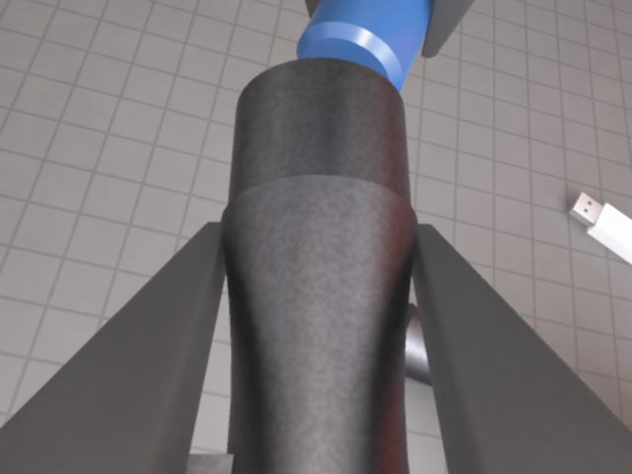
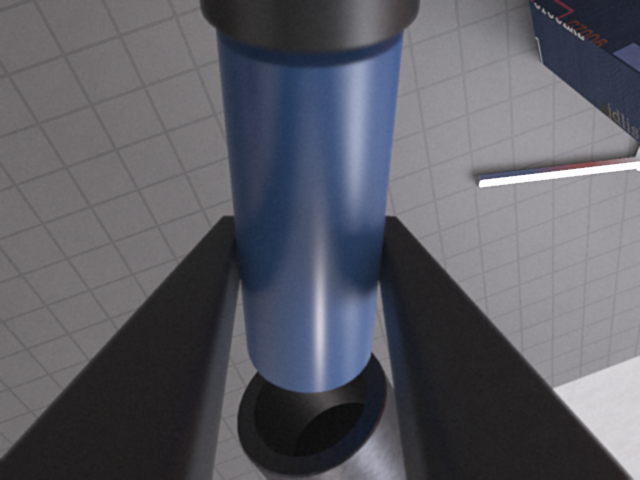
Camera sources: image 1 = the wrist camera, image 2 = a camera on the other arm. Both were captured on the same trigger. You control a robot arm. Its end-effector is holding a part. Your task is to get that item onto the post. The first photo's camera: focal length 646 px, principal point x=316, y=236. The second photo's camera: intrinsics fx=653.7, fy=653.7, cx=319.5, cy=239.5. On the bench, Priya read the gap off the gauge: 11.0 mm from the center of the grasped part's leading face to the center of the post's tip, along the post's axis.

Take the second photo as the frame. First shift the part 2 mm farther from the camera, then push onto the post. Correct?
Not yet. Swing the part's tail end 21 degrees left, pivoting on its leading end. Then make that move, and slide it straight on.
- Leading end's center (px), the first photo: x=320, y=116
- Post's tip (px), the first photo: x=345, y=75
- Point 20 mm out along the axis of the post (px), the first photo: x=298, y=167
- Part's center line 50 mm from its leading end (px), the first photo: x=317, y=453
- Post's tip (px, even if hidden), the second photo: x=309, y=347
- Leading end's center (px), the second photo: x=309, y=400
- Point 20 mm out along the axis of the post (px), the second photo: x=309, y=421
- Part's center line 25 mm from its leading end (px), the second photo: x=357, y=471
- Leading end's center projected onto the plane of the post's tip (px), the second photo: x=309, y=357
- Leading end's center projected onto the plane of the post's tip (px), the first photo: x=345, y=67
